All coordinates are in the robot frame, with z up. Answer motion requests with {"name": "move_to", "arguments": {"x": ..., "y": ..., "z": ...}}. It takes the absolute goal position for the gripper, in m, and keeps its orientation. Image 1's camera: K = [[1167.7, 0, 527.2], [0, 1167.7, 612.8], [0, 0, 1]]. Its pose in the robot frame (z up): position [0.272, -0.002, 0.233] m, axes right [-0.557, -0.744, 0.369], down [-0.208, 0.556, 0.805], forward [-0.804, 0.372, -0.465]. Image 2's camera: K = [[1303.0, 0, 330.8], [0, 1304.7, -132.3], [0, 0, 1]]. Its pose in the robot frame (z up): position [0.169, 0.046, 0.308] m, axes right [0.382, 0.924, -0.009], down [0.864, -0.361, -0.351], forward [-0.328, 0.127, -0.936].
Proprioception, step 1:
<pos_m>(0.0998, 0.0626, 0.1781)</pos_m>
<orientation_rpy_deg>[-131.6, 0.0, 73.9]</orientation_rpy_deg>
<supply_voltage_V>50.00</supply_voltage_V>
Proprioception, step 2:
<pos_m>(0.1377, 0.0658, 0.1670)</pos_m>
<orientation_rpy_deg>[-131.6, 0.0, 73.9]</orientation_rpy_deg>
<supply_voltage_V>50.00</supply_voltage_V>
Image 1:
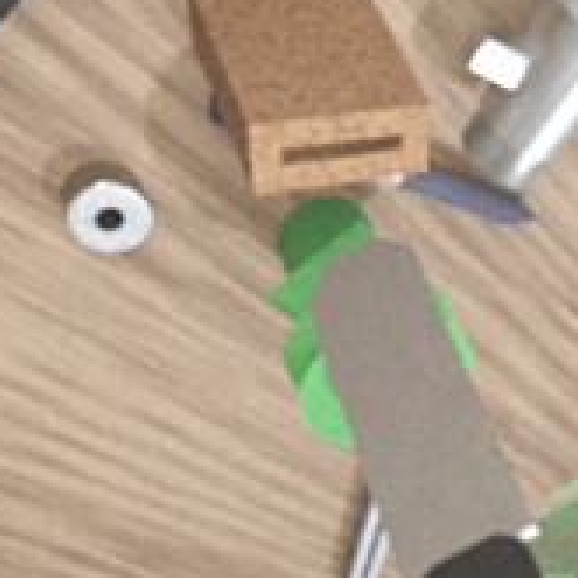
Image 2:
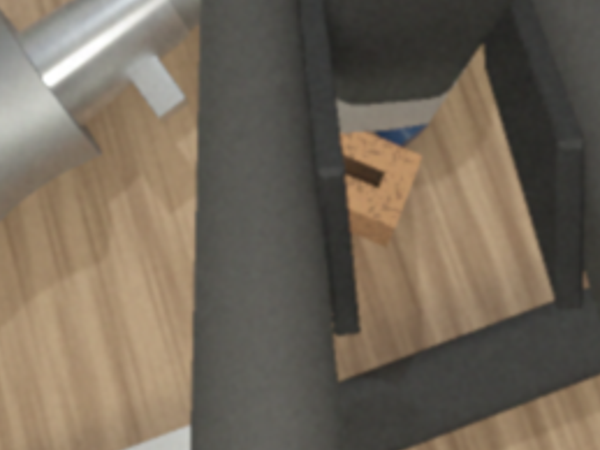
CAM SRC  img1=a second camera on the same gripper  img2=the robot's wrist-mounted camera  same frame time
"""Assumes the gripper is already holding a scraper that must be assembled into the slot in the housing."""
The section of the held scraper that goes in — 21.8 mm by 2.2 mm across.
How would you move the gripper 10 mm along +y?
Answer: {"name": "move_to", "arguments": {"x": 0.1377, "y": 0.0758, "z": 0.1670}}

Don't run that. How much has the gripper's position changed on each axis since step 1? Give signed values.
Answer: (0.0379, 0.0032, -0.0111)

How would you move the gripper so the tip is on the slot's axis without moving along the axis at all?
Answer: {"name": "move_to", "arguments": {"x": 0.1370, "y": 0.0588, "z": 0.1670}}

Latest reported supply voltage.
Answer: 50.00 V
